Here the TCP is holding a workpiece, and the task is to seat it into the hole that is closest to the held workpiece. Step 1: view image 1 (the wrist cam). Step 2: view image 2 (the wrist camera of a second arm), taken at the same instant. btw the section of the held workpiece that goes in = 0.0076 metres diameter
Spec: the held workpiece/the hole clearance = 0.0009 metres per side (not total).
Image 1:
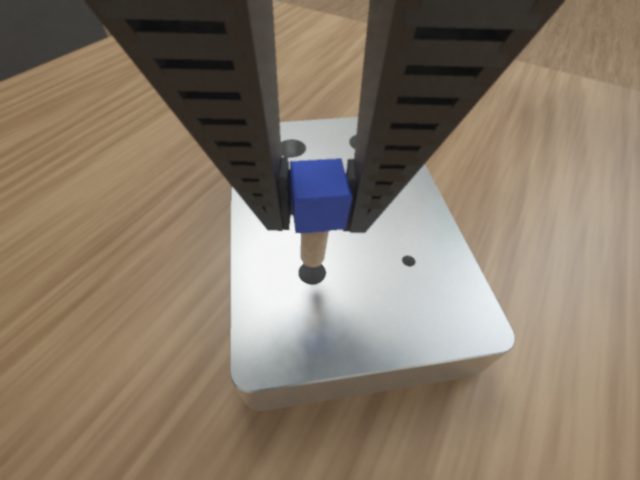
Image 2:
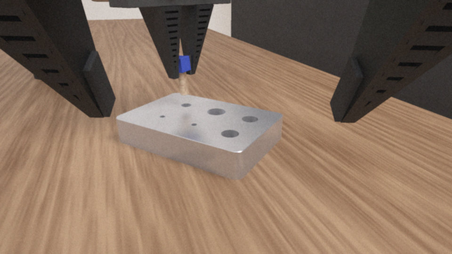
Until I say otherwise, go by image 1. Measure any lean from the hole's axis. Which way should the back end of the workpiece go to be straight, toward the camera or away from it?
Away from the camera, by 5°.

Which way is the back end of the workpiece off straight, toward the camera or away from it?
Toward the camera, by 5°.

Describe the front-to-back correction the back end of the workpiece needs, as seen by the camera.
Leaning away from the camera

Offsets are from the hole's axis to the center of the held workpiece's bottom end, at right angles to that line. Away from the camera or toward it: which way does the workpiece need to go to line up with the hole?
away

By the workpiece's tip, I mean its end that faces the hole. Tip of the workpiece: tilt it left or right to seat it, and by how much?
Right by 3°

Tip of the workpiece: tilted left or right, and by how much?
Left by 3°

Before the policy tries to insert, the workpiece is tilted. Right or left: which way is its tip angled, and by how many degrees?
Left, 3 degrees
